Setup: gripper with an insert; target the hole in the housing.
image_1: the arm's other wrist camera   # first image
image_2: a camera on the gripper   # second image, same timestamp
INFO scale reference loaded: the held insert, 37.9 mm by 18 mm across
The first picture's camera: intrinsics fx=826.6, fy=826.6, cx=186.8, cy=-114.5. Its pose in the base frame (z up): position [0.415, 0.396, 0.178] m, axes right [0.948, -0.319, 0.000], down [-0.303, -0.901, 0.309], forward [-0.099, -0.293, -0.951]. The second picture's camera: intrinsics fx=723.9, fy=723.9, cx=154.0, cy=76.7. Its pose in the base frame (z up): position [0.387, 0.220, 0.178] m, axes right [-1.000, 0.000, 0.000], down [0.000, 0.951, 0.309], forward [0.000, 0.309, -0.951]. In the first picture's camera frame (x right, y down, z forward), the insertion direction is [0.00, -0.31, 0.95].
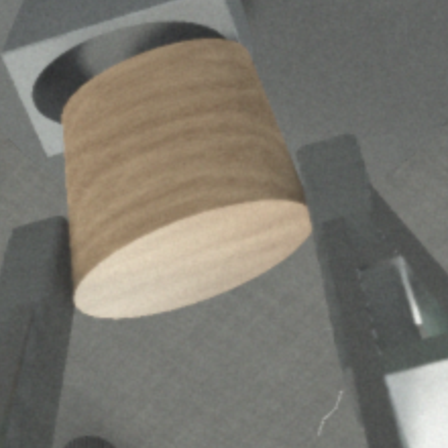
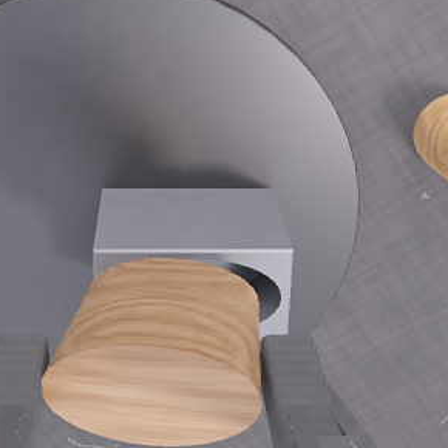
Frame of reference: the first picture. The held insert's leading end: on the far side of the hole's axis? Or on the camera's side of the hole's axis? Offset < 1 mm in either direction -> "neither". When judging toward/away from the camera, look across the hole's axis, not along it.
neither
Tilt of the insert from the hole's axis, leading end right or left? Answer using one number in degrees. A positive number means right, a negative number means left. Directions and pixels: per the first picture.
-11.0
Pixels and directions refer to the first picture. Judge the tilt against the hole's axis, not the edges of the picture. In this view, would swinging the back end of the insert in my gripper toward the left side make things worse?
No
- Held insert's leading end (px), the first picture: (156, 88)
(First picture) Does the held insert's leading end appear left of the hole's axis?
No
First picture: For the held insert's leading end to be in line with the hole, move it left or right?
Left
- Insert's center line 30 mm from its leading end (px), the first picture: (184, 210)
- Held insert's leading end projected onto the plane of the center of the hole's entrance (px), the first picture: (157, 79)
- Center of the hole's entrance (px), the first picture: (130, 75)
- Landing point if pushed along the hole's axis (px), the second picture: (172, 288)
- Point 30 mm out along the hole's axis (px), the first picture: (118, 174)
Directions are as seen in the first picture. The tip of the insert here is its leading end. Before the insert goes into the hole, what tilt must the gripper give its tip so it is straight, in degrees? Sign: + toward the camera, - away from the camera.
-6.9°
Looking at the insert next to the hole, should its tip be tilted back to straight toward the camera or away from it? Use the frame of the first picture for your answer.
Its tip should be tilted back away from the camera.
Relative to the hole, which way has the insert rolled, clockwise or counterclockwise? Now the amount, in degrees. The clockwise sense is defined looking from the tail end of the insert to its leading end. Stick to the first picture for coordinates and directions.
0.0 degrees
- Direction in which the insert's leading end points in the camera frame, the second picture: [0.13, -0.12, 0.98]
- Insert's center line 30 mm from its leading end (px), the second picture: (156, 366)
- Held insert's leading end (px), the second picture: (172, 297)
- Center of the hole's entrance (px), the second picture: (192, 298)
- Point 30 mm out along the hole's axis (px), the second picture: (200, 393)
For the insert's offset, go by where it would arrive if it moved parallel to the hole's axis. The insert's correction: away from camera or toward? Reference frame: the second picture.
Away from the camera.
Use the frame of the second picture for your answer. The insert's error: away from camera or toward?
Toward the camera.
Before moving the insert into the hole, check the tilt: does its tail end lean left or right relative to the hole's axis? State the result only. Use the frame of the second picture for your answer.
Left
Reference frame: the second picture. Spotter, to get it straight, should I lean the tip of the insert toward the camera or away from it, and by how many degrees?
Toward the camera, 11.3°
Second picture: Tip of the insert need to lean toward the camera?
Yes
